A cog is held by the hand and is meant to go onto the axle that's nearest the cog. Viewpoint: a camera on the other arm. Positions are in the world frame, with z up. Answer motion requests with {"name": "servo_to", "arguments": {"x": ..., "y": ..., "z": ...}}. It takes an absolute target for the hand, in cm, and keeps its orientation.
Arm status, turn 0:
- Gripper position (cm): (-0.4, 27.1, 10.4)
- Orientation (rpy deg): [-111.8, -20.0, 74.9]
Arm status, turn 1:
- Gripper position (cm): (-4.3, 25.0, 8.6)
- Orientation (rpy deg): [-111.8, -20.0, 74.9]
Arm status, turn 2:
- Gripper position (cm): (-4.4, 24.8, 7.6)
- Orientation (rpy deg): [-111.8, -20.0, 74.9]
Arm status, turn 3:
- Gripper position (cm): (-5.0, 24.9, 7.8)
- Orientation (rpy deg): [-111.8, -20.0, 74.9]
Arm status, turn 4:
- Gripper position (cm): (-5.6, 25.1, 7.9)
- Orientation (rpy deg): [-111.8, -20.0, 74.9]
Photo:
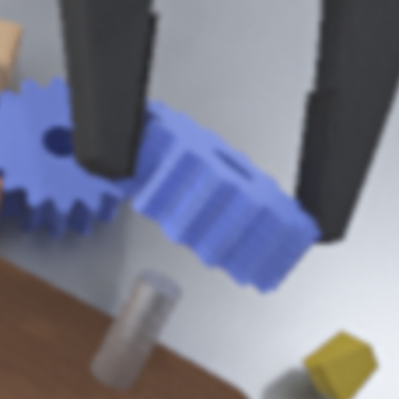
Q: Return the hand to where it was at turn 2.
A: {"name": "servo_to", "arguments": {"x": -4.4, "y": 24.8, "z": 7.6}}
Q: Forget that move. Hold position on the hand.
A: {"name": "servo_to", "arguments": {"x": -5.6, "y": 25.1, "z": 7.9}}
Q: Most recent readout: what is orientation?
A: [-111.8, -20.0, 74.9]
